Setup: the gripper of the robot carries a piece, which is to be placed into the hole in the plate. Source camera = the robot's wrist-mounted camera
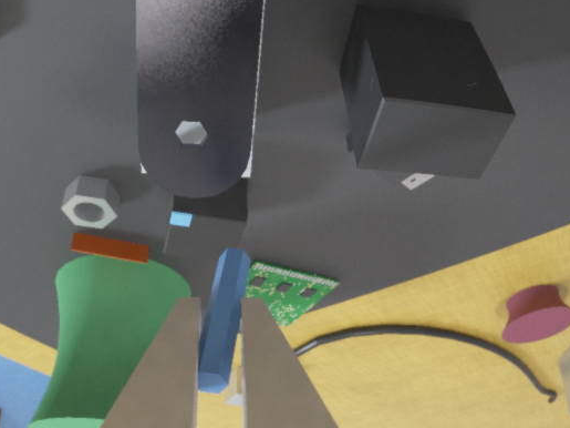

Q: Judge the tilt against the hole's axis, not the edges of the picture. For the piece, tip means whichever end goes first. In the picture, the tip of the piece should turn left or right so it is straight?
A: left

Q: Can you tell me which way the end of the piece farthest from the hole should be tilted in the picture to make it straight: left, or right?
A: Right

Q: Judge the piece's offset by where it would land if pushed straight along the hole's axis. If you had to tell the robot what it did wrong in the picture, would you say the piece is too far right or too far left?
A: I'd say it's too far right.

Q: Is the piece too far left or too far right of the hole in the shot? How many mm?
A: Right, 12 mm

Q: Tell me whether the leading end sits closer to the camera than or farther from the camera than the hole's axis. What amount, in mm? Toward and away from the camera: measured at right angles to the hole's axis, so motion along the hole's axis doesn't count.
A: farther, 25 mm

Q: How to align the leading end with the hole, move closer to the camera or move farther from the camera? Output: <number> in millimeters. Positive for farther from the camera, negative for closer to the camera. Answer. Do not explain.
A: -25

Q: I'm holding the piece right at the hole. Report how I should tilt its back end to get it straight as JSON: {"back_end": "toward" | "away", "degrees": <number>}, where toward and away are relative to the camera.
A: {"back_end": "toward", "degrees": 2}

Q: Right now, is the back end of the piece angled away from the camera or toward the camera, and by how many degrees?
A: Away from the camera, 2 degrees
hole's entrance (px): [190, 135]
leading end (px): [235, 259]
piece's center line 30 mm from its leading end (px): [215, 351]
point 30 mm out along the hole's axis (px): [183, 200]
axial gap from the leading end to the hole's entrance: 18 mm
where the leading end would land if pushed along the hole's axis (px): [234, 218]
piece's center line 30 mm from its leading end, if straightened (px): [237, 348]
